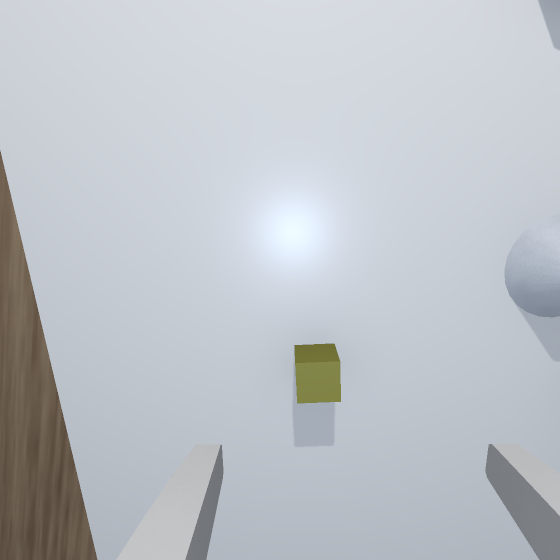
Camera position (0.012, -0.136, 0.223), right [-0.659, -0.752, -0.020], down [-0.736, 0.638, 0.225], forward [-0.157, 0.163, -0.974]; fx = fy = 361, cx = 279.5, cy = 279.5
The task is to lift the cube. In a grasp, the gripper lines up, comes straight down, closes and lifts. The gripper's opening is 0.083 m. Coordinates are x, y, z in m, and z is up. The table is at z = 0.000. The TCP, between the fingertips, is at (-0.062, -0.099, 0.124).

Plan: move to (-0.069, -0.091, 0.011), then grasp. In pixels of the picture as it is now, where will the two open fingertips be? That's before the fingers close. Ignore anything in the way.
(252, 345) and (385, 344)

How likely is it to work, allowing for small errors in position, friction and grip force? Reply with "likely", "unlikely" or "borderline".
borderline
